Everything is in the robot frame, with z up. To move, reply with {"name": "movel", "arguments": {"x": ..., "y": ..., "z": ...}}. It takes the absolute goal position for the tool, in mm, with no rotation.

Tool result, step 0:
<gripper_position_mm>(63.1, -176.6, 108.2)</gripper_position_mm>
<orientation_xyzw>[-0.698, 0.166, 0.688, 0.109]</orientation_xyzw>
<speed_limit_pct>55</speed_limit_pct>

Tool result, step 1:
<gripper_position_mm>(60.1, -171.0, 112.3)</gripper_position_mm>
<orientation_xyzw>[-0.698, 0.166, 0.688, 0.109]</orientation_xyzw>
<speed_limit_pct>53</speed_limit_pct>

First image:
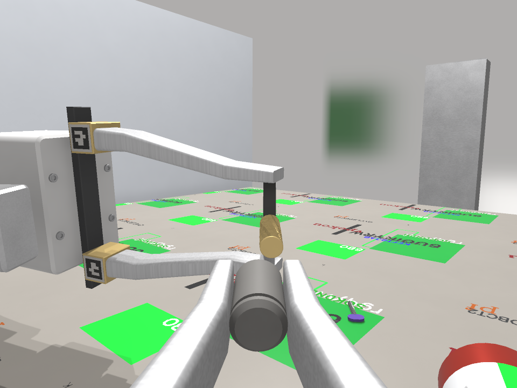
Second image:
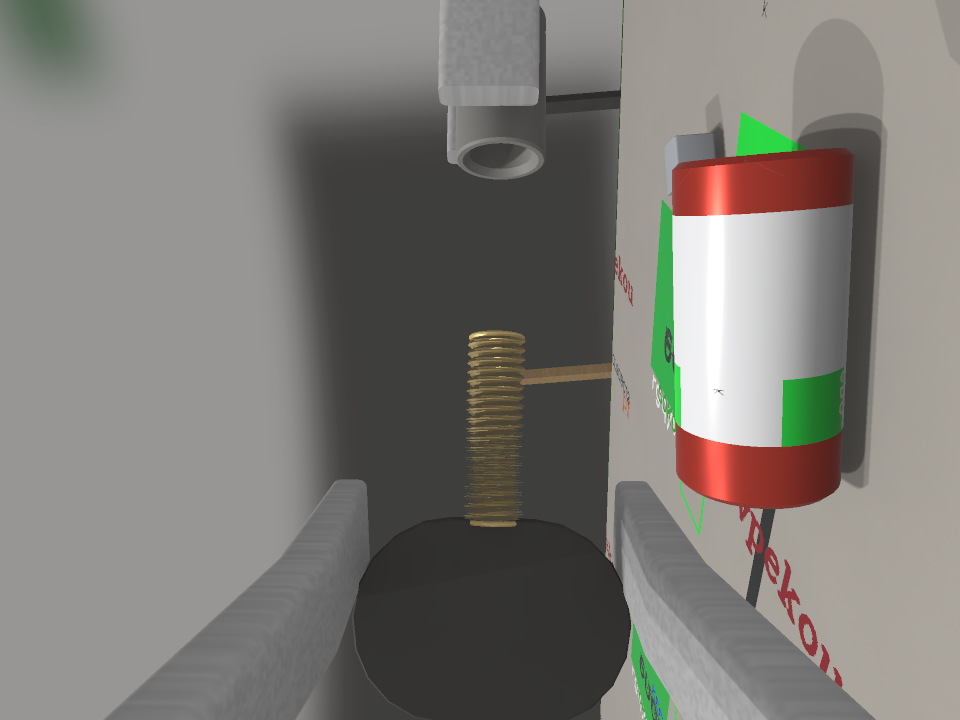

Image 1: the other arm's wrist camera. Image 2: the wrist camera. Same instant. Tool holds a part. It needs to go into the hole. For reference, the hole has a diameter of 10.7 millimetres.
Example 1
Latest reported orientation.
[-0.698, 0.166, 0.688, 0.109]
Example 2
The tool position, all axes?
(60.1, -171.0, 112.3)
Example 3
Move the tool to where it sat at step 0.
{"name": "movel", "arguments": {"x": 63.1, "y": -176.6, "z": 108.2}}
